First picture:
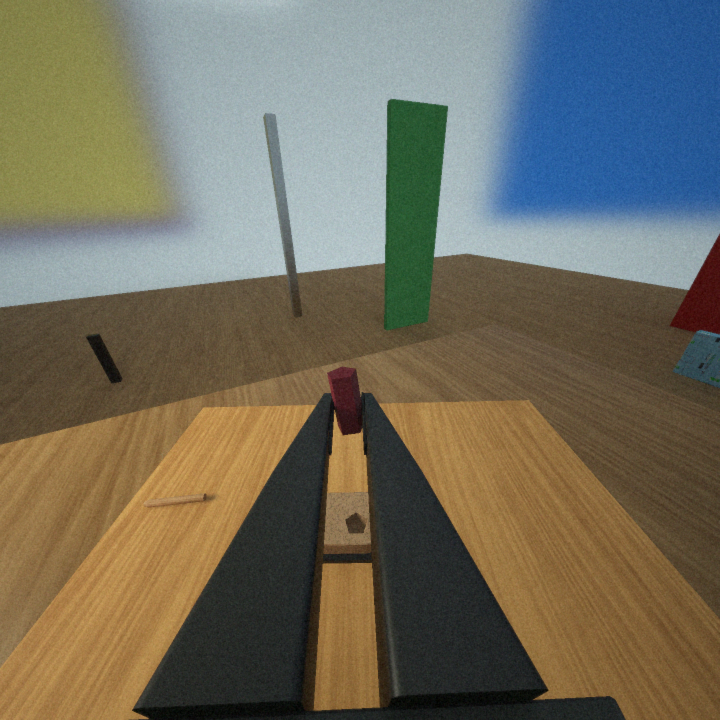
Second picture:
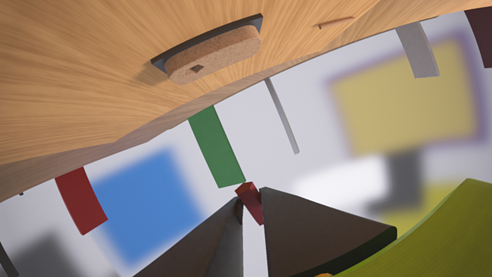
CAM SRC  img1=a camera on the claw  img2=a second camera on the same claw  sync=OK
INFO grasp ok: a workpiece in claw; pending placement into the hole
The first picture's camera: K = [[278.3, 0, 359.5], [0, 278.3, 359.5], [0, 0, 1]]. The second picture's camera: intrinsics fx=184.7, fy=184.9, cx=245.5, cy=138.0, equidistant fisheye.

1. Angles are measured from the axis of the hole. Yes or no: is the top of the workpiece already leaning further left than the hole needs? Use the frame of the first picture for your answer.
yes
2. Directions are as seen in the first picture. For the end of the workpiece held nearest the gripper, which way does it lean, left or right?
left
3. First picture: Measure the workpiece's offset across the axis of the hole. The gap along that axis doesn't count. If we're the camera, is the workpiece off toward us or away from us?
toward us
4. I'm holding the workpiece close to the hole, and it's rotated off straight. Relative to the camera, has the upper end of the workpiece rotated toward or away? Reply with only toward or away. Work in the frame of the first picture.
away
